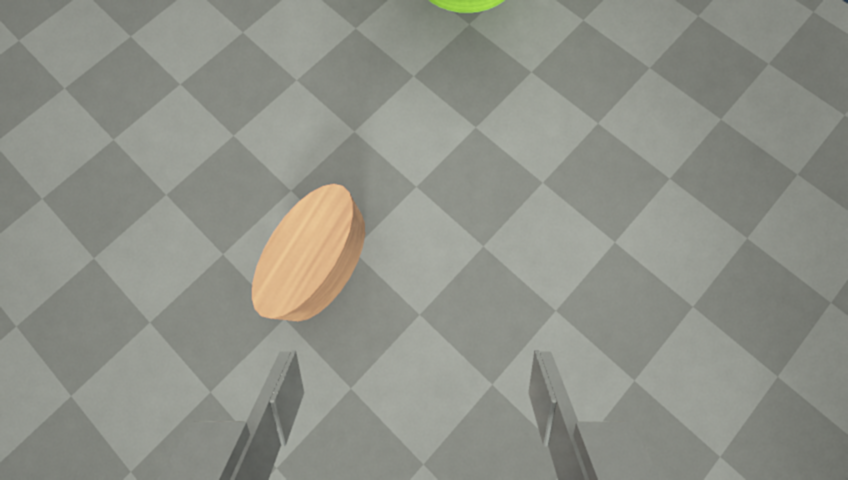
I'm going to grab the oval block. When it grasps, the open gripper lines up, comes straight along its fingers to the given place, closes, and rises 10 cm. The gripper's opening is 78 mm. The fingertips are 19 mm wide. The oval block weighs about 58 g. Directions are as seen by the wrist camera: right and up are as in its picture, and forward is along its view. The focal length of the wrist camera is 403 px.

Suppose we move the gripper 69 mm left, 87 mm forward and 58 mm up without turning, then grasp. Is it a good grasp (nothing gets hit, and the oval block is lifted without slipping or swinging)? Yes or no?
Yes
